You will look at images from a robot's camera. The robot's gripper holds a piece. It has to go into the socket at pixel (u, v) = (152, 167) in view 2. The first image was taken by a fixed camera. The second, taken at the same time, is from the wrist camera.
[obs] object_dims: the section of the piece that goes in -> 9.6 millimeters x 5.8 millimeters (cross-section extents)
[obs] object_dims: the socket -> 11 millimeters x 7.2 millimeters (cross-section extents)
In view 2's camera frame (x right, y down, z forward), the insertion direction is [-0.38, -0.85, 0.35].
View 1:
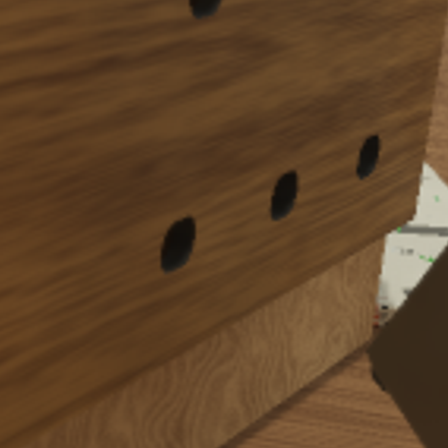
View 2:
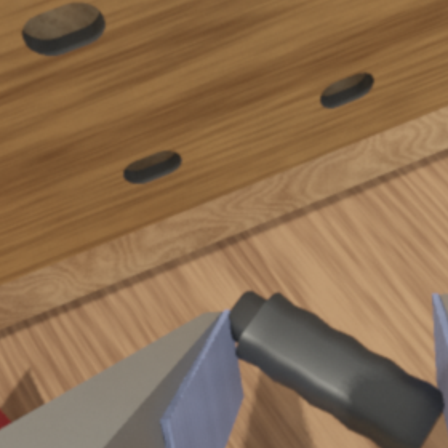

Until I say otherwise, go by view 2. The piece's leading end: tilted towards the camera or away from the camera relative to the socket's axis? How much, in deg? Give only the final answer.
4 degrees away
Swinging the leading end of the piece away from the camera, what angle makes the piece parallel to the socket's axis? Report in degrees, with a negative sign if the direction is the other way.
-4
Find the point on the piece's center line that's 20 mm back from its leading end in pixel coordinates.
(327, 367)
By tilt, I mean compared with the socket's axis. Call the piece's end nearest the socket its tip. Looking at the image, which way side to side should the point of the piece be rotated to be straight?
Right
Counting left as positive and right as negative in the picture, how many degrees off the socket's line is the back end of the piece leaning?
-34°
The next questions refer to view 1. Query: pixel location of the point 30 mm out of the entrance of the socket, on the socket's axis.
(405, 291)
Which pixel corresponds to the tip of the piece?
(381, 365)
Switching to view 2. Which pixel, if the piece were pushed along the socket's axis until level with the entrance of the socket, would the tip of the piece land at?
(191, 191)
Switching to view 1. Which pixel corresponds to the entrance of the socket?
(178, 244)
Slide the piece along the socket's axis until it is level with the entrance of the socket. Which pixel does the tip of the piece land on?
(181, 318)
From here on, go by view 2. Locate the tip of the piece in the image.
(236, 311)
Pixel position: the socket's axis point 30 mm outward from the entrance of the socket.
(203, 309)
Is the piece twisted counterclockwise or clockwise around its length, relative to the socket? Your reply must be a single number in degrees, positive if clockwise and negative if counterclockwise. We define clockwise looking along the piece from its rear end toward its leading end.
0
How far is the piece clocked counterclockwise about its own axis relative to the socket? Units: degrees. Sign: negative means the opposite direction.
0
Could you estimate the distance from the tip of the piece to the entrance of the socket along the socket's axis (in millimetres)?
27.5
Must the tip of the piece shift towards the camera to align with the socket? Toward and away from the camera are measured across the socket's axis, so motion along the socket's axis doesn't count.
yes
